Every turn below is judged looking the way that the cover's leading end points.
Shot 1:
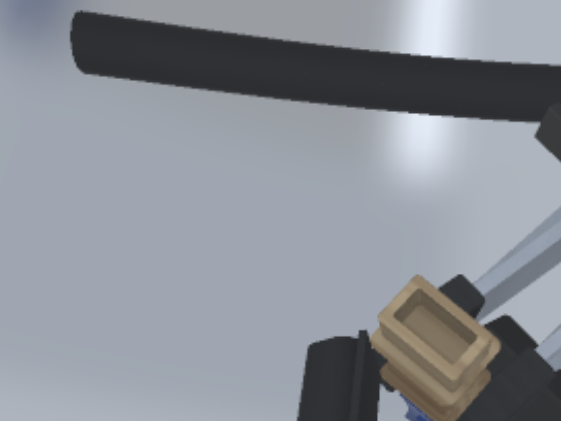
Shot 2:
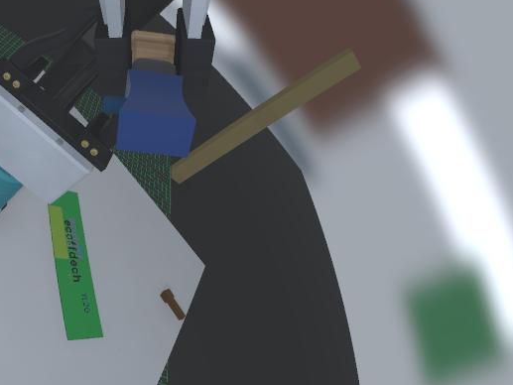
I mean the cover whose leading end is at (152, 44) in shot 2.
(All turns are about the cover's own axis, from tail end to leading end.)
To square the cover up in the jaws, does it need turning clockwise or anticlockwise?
anticlockwise
